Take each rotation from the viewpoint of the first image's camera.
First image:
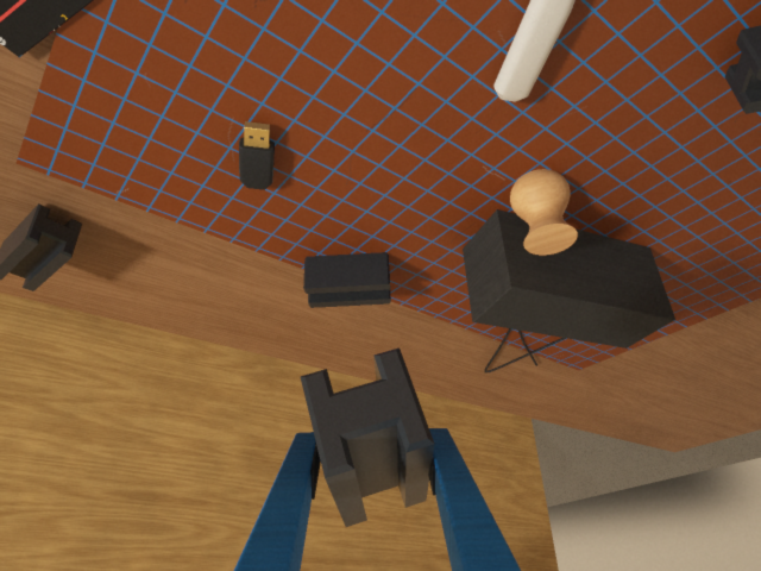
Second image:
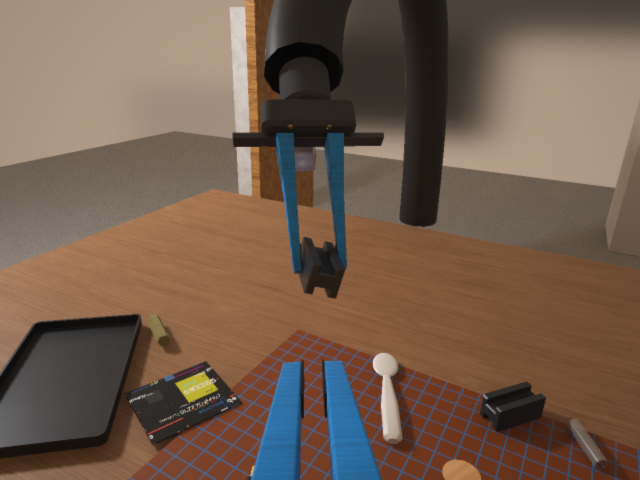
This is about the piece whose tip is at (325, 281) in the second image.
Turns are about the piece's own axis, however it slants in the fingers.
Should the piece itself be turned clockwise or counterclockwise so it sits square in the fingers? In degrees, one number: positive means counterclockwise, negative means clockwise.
-15.0

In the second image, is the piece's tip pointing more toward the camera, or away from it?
Toward

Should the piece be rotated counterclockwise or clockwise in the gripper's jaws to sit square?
Clockwise
